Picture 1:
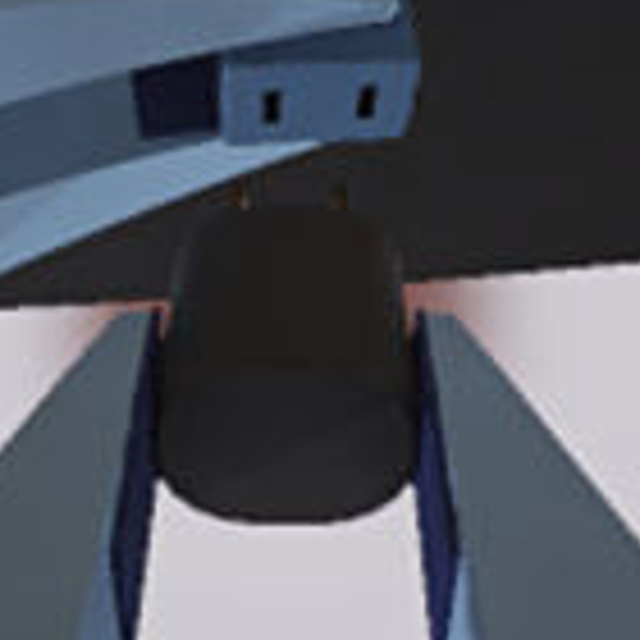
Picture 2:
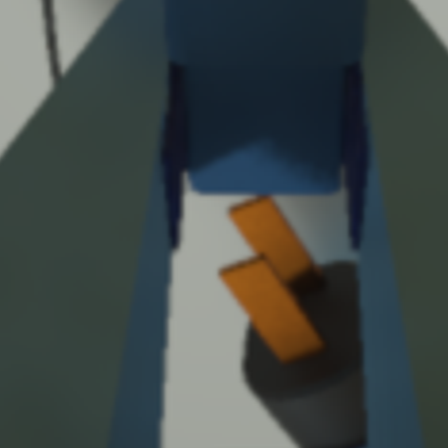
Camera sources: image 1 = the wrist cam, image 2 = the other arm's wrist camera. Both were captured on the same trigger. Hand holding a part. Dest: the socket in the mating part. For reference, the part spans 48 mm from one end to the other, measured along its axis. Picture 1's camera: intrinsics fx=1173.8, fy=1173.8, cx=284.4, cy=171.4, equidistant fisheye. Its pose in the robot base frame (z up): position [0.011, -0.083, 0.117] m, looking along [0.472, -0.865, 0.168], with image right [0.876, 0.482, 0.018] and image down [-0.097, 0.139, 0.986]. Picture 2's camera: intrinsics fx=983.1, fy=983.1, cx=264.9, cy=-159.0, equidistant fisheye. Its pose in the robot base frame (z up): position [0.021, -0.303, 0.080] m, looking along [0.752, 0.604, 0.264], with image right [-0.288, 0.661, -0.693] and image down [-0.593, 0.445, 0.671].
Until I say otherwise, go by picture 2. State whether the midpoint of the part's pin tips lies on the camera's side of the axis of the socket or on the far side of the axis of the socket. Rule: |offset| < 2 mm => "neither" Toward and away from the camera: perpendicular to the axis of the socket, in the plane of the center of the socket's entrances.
Camera's side

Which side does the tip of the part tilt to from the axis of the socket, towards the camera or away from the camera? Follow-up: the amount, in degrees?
Away, 9°

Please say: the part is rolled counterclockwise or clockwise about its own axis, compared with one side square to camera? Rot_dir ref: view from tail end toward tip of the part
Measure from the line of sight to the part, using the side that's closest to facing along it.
Counterclockwise
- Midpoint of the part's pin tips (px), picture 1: (289, 202)
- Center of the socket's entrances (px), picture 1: (319, 104)
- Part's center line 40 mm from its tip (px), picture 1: (286, 401)
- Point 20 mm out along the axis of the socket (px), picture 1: (339, 234)
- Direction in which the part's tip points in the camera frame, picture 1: [0.01, -0.47, 0.88]
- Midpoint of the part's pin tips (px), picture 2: (243, 230)
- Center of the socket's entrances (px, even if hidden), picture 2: (265, 127)
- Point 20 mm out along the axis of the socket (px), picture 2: (265, 237)
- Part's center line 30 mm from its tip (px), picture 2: (343, 372)
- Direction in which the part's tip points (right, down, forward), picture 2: [-0.46, -0.86, -0.23]
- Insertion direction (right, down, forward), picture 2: [0.00, -0.92, -0.39]
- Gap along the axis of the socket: 13 mm
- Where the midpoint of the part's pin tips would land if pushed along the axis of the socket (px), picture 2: (241, 155)
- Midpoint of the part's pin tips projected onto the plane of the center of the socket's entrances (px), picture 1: (278, 119)
